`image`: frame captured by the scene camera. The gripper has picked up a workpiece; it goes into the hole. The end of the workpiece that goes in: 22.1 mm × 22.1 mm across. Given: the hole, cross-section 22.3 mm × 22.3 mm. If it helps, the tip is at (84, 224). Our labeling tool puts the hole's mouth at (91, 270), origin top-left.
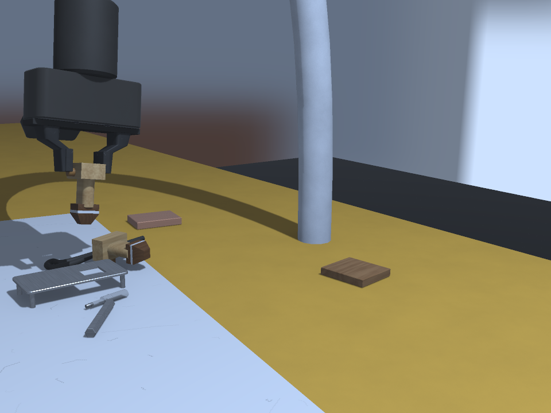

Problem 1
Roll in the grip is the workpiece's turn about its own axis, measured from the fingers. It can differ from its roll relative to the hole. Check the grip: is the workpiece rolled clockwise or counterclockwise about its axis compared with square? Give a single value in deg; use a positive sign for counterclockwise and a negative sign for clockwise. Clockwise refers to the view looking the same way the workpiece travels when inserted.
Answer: -7
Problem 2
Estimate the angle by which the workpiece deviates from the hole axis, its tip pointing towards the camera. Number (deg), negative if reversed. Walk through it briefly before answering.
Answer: If it were straight, the workpiece would be seen about 75° from end-on
It's seen about 87° from end-on
Its top leans 87 - 75 = 12° away from the camera, so its tip points towards the camera
Answer: 12
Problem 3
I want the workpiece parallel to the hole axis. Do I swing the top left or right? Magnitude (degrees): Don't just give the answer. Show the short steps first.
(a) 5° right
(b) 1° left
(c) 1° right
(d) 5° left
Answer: Tip at (84, 224)
50 mm back along its center line: (85, 175)
If it were straight, that would be at (81, 176)
The difference has a component of 4.5 px right
At about 1.02 px/mm, that's 4.5 / 1.02 = 4.4 mm
Its top leans asin(4.4 / 50) = 5° that way, so its tip points left
Answer: d
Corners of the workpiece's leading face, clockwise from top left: (77, 223), (87, 223), (90, 224), (80, 224)
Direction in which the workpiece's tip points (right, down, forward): [-0.04, 1.00, 0.01]
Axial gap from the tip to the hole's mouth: 46.5 mm
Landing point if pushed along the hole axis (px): (86, 267)
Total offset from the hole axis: 14.7 mm
